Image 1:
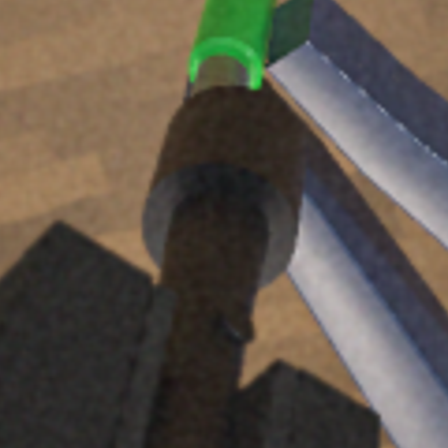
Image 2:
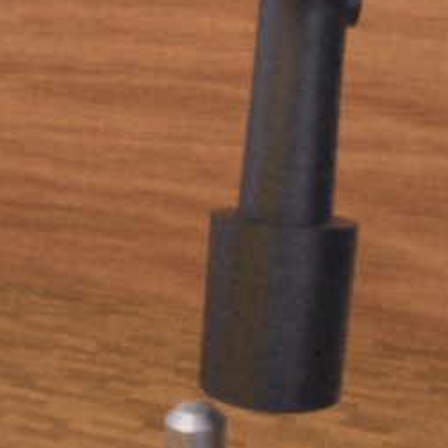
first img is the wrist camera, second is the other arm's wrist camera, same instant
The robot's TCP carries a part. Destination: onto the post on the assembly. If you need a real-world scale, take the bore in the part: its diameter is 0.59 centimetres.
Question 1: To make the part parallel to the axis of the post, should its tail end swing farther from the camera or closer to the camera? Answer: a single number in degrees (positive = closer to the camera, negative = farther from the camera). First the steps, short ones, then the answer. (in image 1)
Leading end at (237, 148)
30 mm back along its center line: (199, 327)
If it were straight, that would be at (191, 359)
The difference has a component of 32.2 px closer to the camera
At about 10.24 px/mm, that's 32.2 / 10.24 = 3.1 mm
Its tail end leans asin(3.1 / 30) = 6° that way, so its leading end points farther from the camera
Final answer: -6
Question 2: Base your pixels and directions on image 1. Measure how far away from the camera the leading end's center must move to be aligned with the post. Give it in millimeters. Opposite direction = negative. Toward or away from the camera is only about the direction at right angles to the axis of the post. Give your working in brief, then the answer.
Image 1: leading end at (237, 148), post at (195, 191)
Image 2: leading end at (269, 390), post at (195, 406)
Let g be the gap along the axis, d the offset away from image 1's camera, and s the offset to the right in image 1
s ≈ 2.7 mm
In image 1 it looks -4.6 mm out along the axis: 0.57 g + 0.82 d - 0.01 s = -4.6
In image 2 it looks 1.4 mm out along the axis: 0.92 g - 0.24 d - 0.31 s = 1.4
Solving: g = 0.8 mm, d = -6.2 mm
Final answer: 6.2
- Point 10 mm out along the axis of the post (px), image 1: (180, 254)
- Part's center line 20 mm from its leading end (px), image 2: (289, 162)
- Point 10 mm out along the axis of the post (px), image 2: (194, 296)
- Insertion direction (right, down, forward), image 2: [0.01, 0.97, 0.26]
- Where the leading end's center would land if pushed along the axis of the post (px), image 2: (269, 398)
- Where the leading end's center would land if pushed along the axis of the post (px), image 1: (238, 144)
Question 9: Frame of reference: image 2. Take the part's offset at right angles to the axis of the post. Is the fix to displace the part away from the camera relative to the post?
No
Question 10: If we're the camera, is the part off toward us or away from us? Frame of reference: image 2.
away from us
